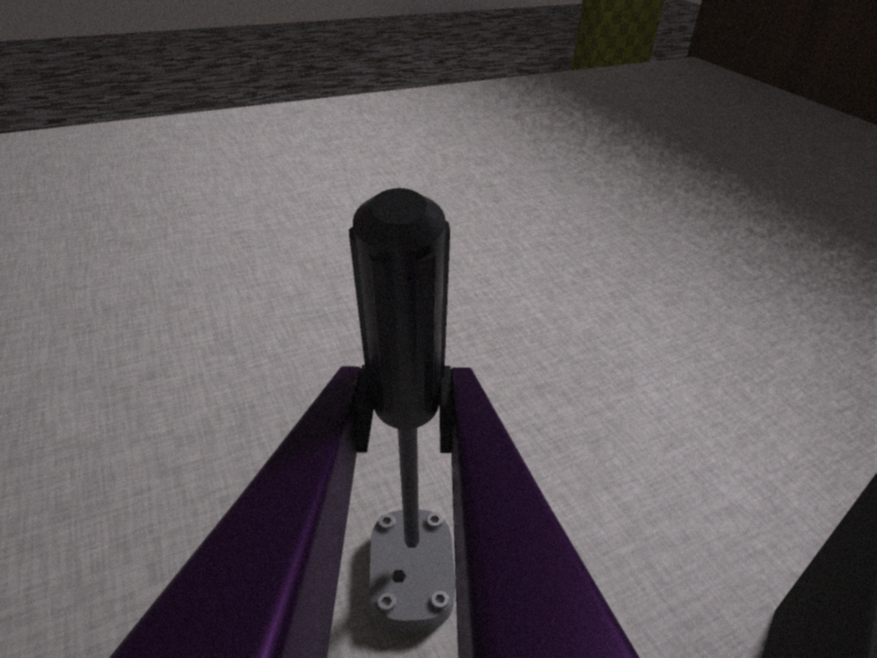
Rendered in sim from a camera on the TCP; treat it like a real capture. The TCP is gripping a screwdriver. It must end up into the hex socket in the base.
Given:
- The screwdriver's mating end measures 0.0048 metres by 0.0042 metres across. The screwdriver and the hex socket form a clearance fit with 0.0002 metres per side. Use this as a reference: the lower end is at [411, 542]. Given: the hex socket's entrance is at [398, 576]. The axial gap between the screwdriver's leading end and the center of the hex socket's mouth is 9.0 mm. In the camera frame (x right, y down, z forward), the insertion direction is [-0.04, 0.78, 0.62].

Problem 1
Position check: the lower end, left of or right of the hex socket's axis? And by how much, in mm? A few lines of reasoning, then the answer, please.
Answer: Lower end at [411, 542], hex socket at [398, 576]
Gap along the axis ≈ 9.0 mm
Pushed straight in, it lands at [411, 557]
Its miss has a component of 12.9 px right
Scale that way ≈ 3.02 px/mm
Offset = 12.9 / 3.02 = 4.3 mm
So: 4.3 mm right
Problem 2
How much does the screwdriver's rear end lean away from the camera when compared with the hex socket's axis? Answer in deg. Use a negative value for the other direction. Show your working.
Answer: If it were straight, the screwdriver would be seen about 33° from end-on
It's seen about 21° from end-on
Its rear end leans 33 - 21 = 12° closer to the camera, so its lower end points farther from the camera
So: -12
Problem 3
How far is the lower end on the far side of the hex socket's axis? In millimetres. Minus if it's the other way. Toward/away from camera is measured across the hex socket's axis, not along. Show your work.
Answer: Lower end at [411, 542], hex socket at [398, 576]
Gap along the axis ≈ 9.0 mm
Pushed straight in, it lands at [411, 557]
Its miss has a component of 18.8 px farther from the camera
Scale that way ≈ 2.77 px/mm
Offset = 18.8 / 2.77 = 6.8 mm
So: 6.8
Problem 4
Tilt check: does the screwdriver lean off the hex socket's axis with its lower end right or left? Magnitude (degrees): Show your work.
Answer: Lower end at [411, 542]
50 mm back along its center line: [409, 469]
If it were straight, that would be at [413, 438]
The difference has a component of 4.7 px left
At about 3.68 px/mm, that's 4.7 / 3.68 = 1.3 mm
Its rear end leans asin(1.3 / 50) = 1° that way, so its lower end points right
So: 1° right
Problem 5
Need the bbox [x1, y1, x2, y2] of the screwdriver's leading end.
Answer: [405, 535, 418, 548]
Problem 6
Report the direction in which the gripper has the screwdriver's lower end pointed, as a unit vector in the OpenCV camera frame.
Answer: [-0.02, 0.64, 0.76]
